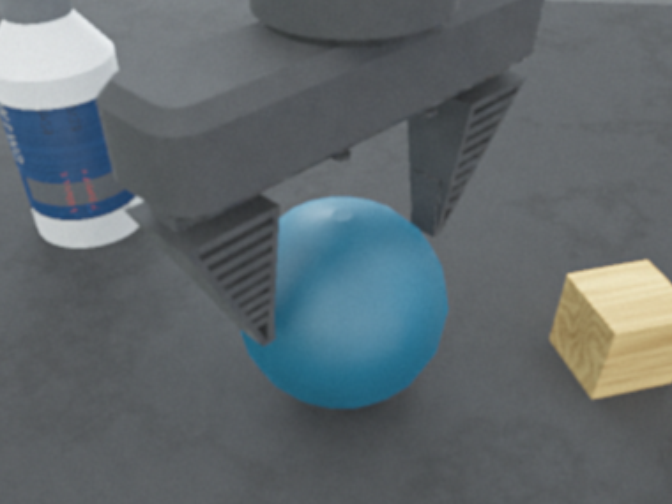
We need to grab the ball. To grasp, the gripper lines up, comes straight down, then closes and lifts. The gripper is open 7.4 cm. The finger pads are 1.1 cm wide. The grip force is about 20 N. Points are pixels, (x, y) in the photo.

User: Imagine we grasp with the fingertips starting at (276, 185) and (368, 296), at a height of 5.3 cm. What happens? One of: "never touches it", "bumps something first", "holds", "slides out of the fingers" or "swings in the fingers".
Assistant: bumps something first
